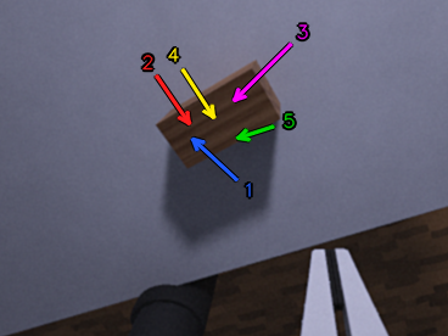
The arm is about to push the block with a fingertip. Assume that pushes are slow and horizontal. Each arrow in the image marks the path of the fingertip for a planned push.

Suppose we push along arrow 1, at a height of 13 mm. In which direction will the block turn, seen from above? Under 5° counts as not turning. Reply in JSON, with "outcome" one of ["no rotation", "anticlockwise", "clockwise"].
{"outcome": "clockwise"}
